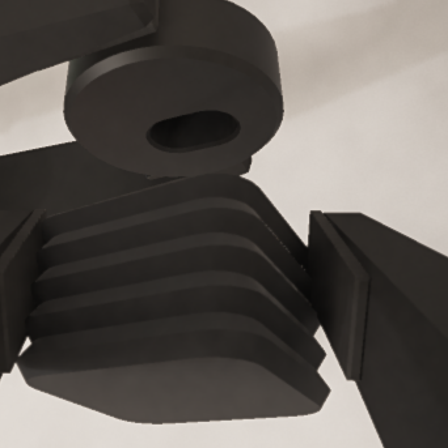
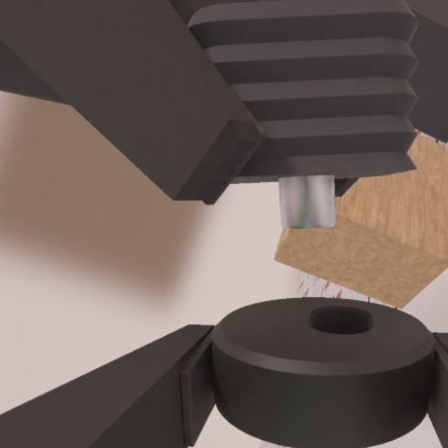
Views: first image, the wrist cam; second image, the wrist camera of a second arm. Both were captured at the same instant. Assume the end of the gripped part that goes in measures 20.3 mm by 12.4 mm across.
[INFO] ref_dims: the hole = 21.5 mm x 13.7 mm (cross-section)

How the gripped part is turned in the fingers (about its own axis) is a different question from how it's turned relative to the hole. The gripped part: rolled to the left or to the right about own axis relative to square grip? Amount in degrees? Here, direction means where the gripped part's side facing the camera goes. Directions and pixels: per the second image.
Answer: right, 28.8°
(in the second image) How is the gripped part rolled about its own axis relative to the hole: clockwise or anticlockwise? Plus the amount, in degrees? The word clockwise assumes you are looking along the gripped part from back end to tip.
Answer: anticlockwise, 6.2°
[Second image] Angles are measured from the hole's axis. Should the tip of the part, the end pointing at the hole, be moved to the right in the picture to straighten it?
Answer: No
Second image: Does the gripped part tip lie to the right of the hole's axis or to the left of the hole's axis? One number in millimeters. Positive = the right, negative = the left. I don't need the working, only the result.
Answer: -9
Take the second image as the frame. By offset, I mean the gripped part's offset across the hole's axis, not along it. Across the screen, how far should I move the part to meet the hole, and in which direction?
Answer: 9 mm to the right
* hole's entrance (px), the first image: [192, 132]
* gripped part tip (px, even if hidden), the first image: [181, 200]
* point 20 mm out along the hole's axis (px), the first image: [193, 206]
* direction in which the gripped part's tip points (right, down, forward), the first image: [0.05, -0.83, 0.56]
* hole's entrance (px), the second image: [341, 318]
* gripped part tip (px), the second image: [308, 225]
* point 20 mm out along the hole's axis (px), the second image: [344, 237]
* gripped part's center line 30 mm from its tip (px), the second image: [301, 88]
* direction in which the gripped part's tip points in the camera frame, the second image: [0.05, 0.97, 0.23]
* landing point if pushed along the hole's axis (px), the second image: [306, 316]
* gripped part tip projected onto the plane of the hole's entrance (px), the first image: [180, 113]
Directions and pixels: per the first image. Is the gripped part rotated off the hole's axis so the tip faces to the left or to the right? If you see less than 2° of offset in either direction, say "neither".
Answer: neither
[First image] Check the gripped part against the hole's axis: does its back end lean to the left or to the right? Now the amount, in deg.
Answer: left, 1.1°
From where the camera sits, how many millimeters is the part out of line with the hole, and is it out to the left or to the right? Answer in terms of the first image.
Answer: 3 mm, to the left
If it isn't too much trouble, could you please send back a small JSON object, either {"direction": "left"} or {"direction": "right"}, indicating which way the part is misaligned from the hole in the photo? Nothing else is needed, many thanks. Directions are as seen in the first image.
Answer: {"direction": "left"}
